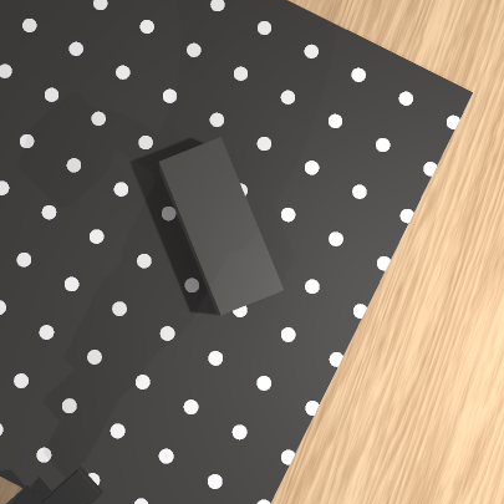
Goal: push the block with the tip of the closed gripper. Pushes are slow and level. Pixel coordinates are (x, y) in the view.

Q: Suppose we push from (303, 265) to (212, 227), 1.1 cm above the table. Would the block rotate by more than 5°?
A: Yes
